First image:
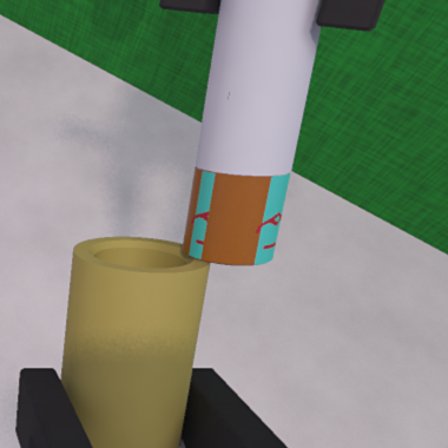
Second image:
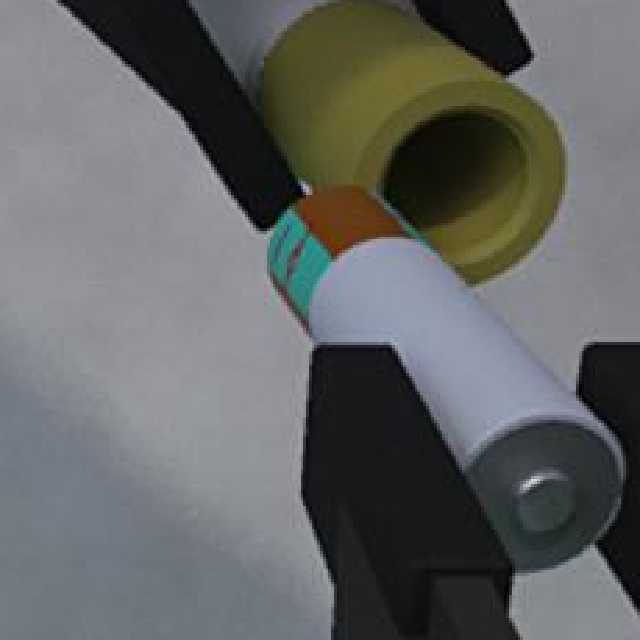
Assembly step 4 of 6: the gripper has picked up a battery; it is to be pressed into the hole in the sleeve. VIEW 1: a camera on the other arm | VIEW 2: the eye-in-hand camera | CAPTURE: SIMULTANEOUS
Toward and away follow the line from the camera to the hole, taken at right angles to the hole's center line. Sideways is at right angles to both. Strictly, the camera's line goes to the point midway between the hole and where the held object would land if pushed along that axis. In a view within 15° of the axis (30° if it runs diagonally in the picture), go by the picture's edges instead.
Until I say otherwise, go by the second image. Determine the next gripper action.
Shift the battery 12.8 mm to the right and 6.1 mm toward the top of the picture. Then push it straight in.
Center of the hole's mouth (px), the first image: (140, 253)
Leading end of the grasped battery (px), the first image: (226, 255)
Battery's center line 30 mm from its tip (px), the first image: (260, 67)
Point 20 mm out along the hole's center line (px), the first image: (156, 133)
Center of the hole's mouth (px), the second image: (459, 187)
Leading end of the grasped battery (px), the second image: (334, 250)
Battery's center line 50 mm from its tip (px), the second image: (538, 496)
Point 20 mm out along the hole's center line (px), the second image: (542, 260)
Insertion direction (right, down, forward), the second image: [-0.13, -0.38, 0.92]
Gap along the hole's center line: 0.2 mm
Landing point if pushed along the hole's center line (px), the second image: (333, 249)
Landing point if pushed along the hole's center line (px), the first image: (225, 256)
